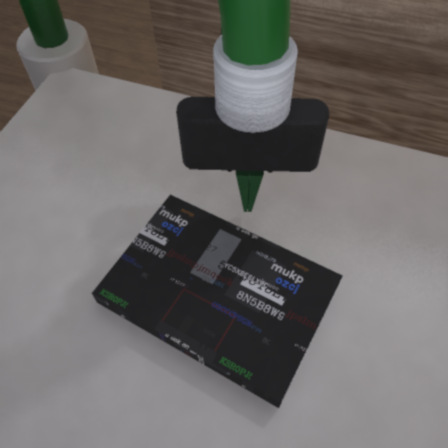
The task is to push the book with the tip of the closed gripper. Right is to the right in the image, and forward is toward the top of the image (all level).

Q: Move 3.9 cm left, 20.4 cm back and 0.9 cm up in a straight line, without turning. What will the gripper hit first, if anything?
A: The book
